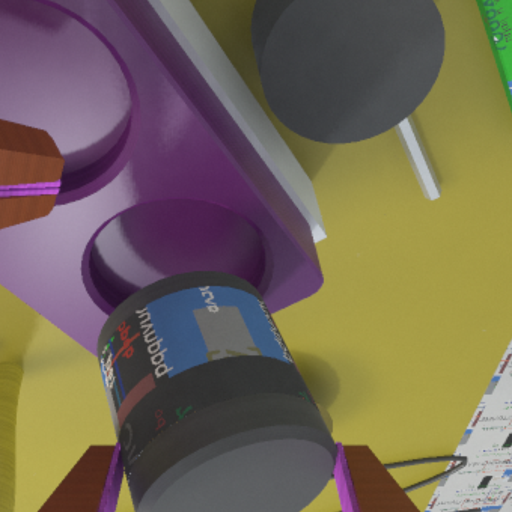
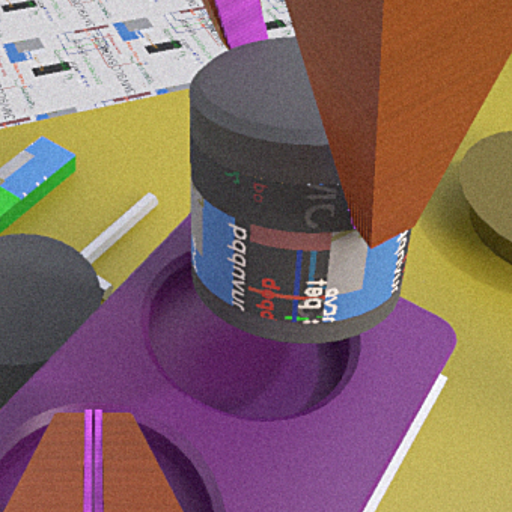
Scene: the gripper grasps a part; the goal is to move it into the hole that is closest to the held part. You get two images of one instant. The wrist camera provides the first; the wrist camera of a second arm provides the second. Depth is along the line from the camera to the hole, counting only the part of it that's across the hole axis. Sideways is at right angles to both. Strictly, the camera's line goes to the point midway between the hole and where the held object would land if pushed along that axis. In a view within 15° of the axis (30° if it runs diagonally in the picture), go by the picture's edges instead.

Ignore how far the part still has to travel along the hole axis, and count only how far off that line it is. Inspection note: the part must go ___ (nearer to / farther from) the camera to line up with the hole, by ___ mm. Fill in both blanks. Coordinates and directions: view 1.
Nearer to, 9.6 mm

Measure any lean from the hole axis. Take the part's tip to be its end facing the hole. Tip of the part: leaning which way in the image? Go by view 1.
Left

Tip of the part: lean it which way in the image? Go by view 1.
Right

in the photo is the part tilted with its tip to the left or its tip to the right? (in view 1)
left
